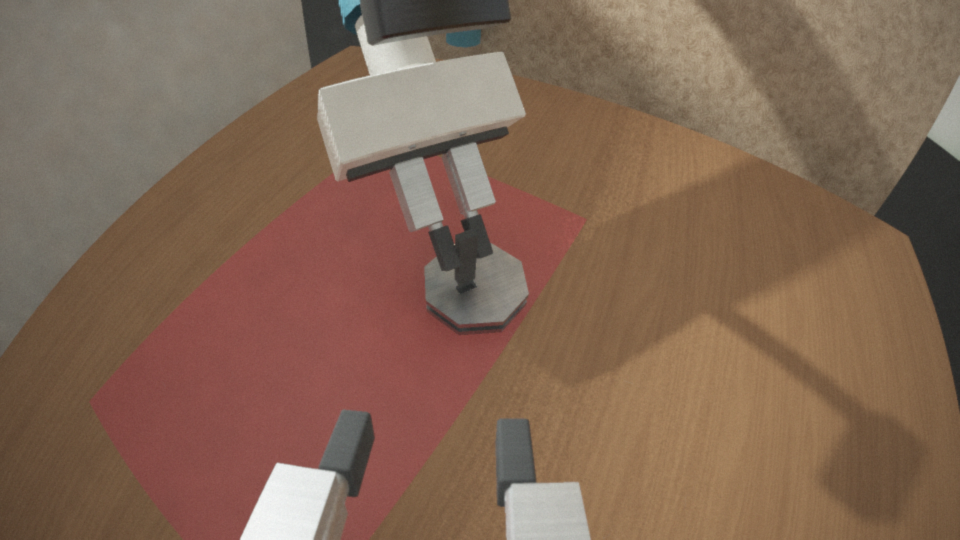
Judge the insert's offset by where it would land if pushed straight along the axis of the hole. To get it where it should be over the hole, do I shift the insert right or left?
right
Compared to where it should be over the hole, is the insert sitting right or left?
left
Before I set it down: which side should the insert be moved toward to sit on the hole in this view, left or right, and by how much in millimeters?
Right, 1 millimeter
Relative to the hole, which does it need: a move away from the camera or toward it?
toward
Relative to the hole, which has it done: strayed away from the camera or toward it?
away
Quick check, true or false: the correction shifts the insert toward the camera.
True
